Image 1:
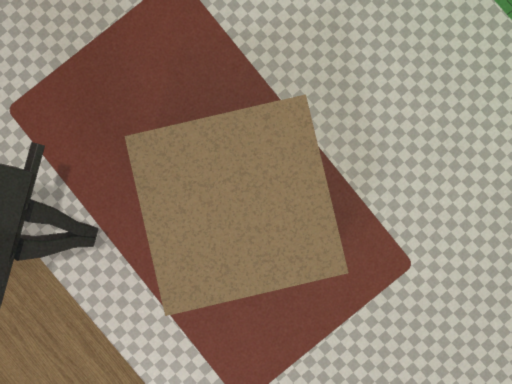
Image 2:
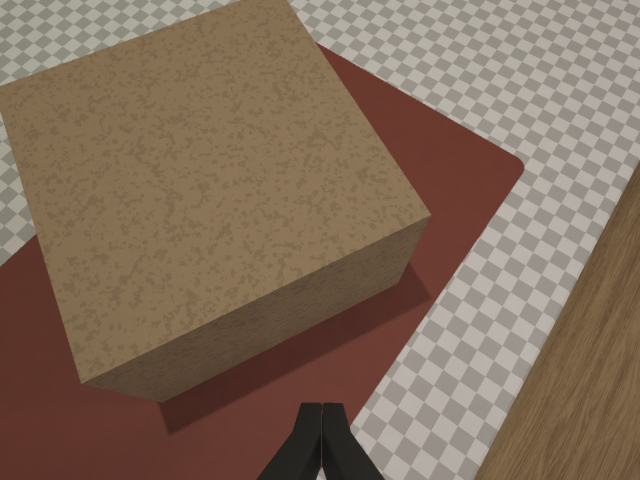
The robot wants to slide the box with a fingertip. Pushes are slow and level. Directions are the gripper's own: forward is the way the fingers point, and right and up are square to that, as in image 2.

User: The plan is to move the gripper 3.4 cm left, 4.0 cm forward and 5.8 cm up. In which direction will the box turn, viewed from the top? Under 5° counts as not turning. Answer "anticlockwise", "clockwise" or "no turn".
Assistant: no turn

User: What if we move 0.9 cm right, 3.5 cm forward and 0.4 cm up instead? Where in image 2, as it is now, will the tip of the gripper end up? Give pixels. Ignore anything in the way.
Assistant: (341, 365)

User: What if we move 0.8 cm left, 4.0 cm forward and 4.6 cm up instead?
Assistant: (305, 271)

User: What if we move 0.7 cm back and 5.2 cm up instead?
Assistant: (323, 291)

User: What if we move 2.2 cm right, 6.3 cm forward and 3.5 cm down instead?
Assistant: (364, 412)

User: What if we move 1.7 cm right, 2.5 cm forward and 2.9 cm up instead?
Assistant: (365, 322)

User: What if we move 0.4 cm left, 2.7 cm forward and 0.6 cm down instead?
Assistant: (311, 396)

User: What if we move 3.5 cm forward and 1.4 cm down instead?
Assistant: (322, 403)

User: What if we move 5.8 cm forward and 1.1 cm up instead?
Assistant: (323, 332)
